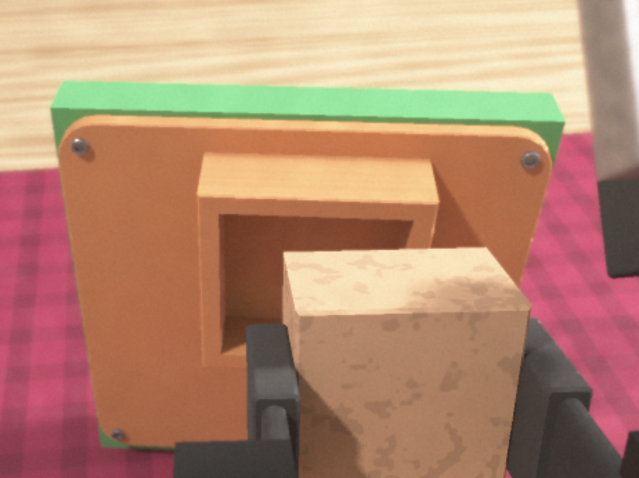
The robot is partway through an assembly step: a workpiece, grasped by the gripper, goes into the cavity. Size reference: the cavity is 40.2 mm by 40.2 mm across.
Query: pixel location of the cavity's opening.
(310, 292)
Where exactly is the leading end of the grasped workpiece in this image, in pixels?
(378, 338)
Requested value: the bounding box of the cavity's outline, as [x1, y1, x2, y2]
[218, 213, 414, 362]
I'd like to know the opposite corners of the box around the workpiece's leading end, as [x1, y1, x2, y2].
[284, 249, 481, 419]
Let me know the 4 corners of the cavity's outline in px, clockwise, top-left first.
(218, 213), (414, 220), (390, 362), (220, 354)
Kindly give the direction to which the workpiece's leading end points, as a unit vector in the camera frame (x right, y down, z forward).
[-0.01, -0.44, 0.90]
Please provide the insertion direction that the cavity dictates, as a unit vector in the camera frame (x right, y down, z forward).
[0.07, -0.66, 0.75]
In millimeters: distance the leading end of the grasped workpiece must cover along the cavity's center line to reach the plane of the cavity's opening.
35 mm
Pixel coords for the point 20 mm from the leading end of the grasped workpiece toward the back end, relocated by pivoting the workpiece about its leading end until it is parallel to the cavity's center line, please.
(386, 422)
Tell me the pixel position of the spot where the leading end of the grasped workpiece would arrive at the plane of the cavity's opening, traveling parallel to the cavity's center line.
(367, 224)
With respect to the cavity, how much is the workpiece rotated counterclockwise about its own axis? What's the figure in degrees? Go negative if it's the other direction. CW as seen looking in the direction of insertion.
1
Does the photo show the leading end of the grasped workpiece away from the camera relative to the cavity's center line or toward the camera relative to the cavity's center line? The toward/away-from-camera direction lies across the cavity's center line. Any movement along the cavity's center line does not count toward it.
toward
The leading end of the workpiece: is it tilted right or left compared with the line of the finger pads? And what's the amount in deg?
0°
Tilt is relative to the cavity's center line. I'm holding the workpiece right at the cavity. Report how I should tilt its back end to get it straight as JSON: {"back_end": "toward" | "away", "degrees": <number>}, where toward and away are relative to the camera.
{"back_end": "away", "degrees": 14}
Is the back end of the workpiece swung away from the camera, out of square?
No
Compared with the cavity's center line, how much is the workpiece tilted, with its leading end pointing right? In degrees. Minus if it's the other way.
-7
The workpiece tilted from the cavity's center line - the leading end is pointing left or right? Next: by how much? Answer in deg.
left, 7°
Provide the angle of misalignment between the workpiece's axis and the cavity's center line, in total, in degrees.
16°
